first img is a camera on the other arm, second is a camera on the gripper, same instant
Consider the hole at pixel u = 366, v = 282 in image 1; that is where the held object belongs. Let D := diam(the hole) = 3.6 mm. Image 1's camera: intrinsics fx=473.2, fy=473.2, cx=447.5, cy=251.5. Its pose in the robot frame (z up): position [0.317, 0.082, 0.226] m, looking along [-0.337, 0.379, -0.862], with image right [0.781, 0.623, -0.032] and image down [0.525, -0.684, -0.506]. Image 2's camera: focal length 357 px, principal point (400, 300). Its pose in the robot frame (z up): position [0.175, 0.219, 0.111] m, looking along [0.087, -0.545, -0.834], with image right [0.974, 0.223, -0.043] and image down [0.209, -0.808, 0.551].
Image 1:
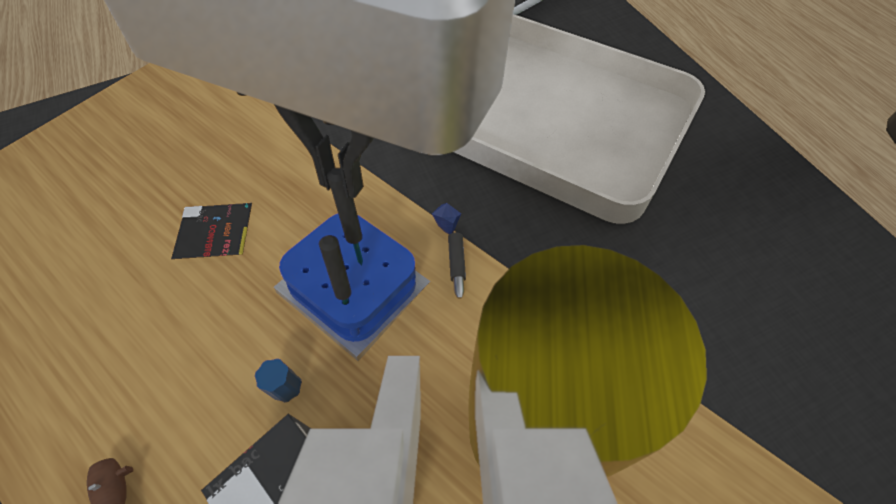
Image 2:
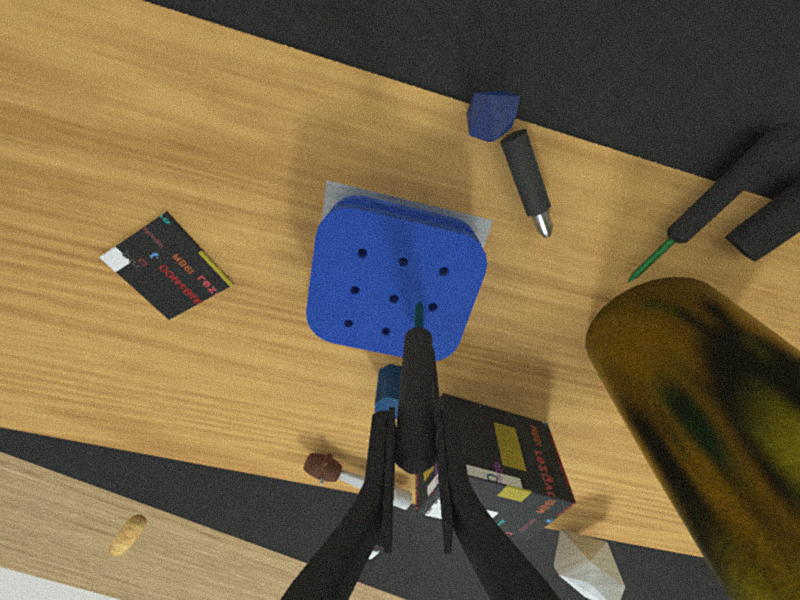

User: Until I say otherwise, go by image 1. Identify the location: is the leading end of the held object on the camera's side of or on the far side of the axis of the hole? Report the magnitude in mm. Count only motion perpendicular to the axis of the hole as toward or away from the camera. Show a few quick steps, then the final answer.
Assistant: Image 1: leading end at (361, 265), hole at (366, 282)
Image 2: leading end at (419, 301), hole at (432, 307)
Let g be the gap along the axis, d the offset away from image 1's camera, and s the offset to the right in image 1
s ≈ -0.6 mm
In image 1 it looks 9.6 mm out along the axis: 0.53 g + 0.84 d = 9.6
In image 2 it looks -2.8 mm out along the axis: 0.48 g - 0.74 d - 0.46 s = -2.8
Solving: g = 5.7 mm, d = 7.8 mm
Answer: Far side, 7.8 mm

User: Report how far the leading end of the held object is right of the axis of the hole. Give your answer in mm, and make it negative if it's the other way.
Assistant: -0.6

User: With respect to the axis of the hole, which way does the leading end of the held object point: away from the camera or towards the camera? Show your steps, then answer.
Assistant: If it were straight, the held object would be seen about 34° from end-on
It's seen about 36° from end-on
Its tail end leans 36 - 34 = 2° away from the camera, so its leading end points towards the camera
Answer: Towards

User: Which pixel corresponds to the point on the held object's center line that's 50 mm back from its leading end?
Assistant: (345, 205)

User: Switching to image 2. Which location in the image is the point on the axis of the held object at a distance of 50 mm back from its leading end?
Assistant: (416, 392)

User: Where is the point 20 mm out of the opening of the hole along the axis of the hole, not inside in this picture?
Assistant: (436, 334)

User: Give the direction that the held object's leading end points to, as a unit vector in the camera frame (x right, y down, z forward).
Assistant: [0.06, -0.46, 0.89]

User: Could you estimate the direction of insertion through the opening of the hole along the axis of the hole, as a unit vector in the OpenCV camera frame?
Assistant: [0.02, -0.46, 0.89]

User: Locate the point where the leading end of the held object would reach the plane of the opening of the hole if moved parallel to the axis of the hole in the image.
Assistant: (419, 294)

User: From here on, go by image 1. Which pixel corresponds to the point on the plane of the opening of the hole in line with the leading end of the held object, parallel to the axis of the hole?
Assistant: (362, 270)

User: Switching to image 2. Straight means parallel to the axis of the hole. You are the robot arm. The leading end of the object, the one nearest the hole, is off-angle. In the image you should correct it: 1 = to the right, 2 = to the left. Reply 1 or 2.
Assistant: 2

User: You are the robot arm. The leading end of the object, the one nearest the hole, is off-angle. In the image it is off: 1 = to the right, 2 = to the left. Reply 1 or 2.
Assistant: 1
